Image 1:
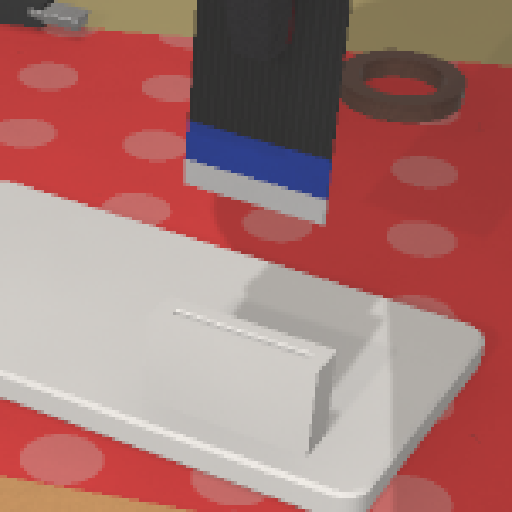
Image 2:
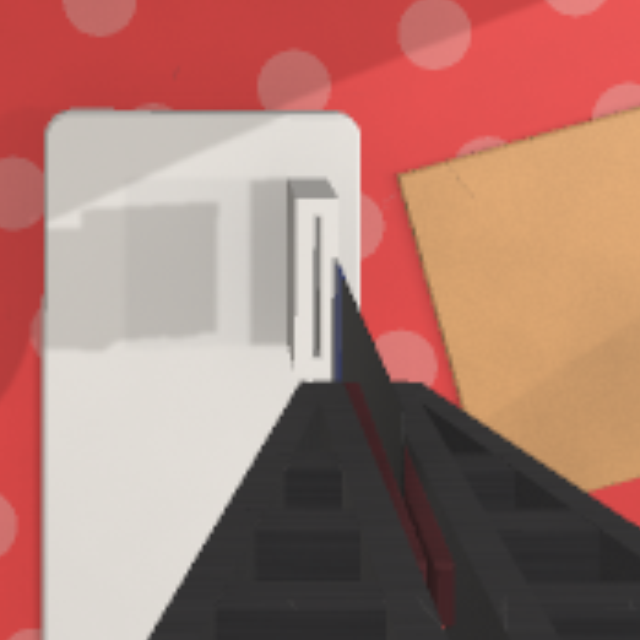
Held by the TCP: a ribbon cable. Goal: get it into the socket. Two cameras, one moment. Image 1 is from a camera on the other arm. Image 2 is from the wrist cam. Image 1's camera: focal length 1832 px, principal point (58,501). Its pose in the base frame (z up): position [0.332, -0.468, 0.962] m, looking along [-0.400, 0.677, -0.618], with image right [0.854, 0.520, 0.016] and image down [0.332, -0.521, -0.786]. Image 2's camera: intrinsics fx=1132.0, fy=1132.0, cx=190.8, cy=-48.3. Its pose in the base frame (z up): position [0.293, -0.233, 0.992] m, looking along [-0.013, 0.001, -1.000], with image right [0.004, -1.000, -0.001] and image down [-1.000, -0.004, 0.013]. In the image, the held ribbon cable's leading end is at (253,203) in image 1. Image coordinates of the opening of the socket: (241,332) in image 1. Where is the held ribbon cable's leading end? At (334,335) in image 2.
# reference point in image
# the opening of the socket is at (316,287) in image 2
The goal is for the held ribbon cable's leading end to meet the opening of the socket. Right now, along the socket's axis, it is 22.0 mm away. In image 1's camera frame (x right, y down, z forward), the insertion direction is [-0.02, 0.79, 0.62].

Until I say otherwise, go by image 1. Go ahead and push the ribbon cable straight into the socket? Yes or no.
Yes. It's lined up and straight, so guide it straight in.

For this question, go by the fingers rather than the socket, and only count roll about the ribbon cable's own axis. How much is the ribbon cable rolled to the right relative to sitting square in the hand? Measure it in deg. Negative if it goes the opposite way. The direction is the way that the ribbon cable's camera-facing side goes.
0

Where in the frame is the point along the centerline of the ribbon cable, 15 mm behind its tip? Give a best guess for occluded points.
(262,106)

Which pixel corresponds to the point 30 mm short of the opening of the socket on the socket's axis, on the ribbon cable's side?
(258,152)

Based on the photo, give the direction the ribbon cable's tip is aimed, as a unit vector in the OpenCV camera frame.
[-0.02, 0.79, 0.62]

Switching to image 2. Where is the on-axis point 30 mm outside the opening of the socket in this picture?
(341,356)

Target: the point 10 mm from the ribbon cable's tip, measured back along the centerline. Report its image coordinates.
(343,362)

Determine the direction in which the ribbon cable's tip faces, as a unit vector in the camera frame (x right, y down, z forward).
[0.00, -0.01, 1.00]

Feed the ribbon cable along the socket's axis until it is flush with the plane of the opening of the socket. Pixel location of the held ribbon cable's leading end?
(316,287)

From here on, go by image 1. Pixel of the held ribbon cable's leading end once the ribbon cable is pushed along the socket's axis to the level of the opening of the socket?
(241,332)
